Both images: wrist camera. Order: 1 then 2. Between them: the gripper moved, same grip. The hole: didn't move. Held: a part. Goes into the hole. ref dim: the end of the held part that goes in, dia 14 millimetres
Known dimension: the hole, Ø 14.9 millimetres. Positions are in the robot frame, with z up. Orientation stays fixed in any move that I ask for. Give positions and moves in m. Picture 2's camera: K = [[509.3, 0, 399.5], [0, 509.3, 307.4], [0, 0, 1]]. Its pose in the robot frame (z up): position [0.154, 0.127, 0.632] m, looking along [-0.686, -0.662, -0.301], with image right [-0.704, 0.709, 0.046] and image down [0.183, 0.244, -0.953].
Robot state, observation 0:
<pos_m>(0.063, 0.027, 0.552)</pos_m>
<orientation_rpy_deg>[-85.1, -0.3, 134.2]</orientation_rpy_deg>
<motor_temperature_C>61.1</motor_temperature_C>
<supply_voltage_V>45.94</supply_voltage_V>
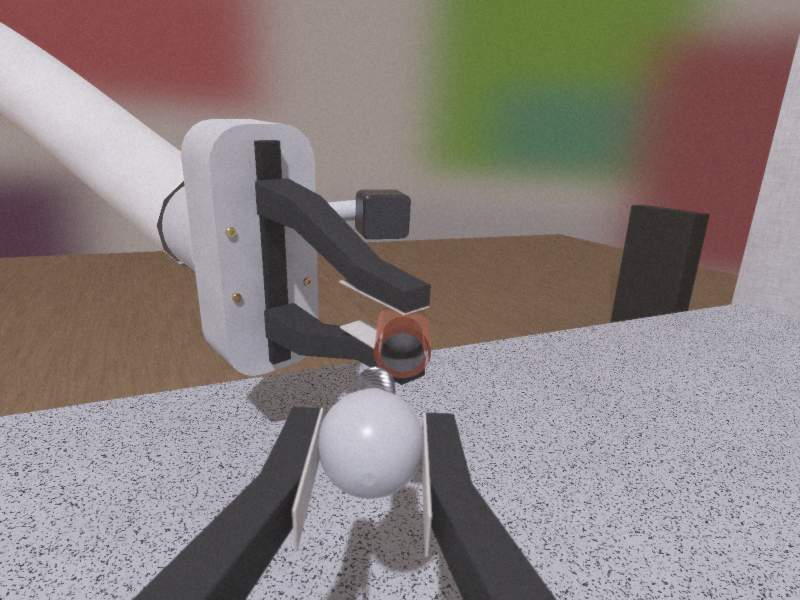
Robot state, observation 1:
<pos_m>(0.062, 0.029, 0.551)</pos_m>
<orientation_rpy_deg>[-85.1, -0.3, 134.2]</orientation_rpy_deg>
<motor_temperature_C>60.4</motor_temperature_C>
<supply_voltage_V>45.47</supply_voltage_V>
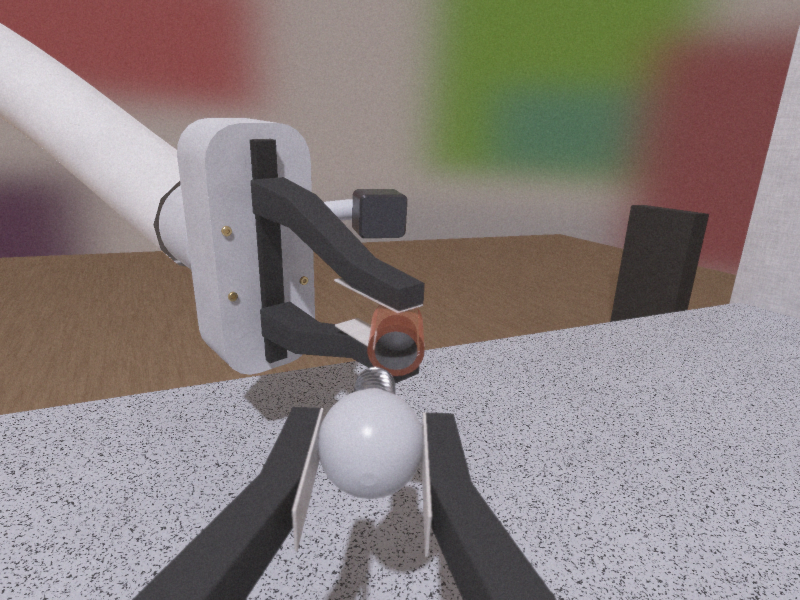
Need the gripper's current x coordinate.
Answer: 0.062 m
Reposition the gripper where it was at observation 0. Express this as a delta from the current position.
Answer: (0.001, -0.002, 0.001)
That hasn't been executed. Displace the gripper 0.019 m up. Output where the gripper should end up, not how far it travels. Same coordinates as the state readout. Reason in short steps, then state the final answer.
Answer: Now at (0.062, 0.029, 0.551)
Move by (0.000, 0.000, 0.019)
x: 0.062 + 0.000 = 0.062
y: 0.029 + 0.000 = 0.029
z: 0.551 + 0.019 = 0.570
Final answer: (0.062, 0.029, 0.570)
